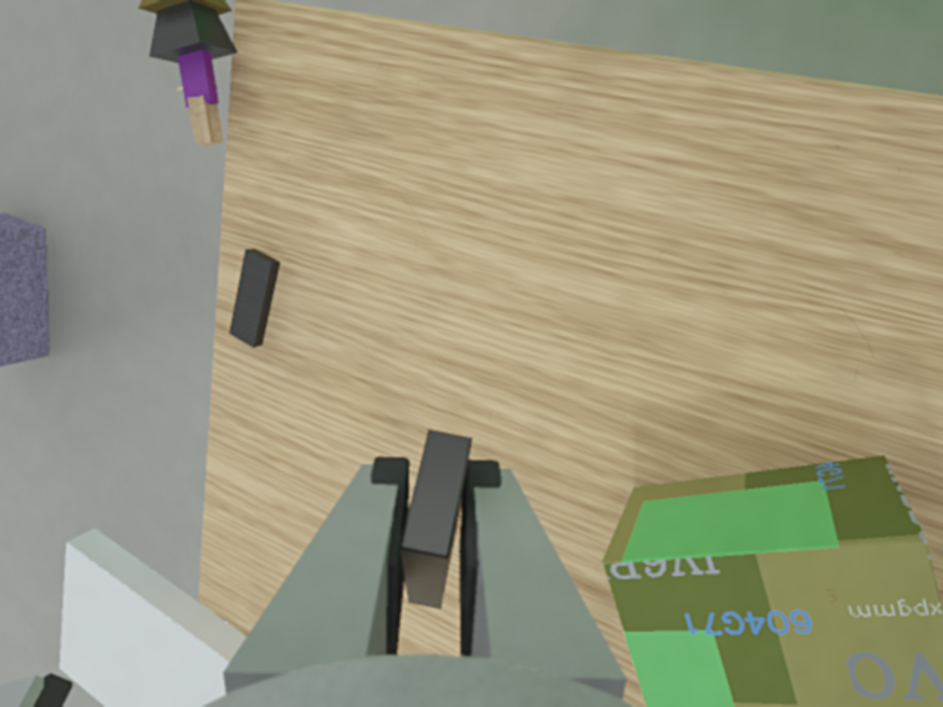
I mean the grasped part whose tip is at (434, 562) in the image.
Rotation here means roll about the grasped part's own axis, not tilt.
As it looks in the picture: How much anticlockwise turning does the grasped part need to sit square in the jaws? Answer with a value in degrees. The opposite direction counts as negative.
10
